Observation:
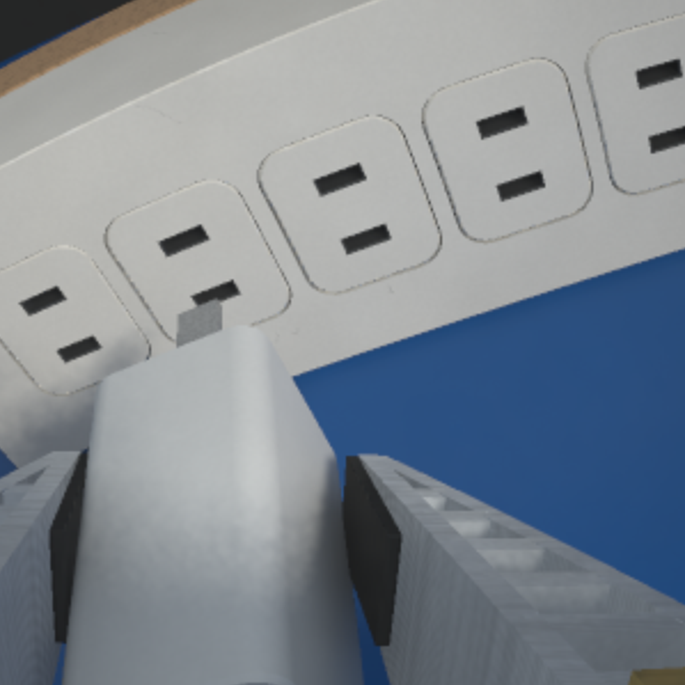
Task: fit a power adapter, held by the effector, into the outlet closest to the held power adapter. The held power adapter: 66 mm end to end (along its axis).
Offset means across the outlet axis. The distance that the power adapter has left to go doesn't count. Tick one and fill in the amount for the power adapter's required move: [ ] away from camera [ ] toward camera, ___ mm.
Away from camera, 5.7 mm

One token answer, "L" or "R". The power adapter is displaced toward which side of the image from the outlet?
R

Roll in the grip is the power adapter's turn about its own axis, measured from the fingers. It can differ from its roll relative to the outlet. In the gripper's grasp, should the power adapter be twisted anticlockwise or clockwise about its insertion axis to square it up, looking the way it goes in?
Clockwise

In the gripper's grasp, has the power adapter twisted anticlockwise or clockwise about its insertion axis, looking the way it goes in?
Anticlockwise

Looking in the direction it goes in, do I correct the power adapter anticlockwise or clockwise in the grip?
clockwise
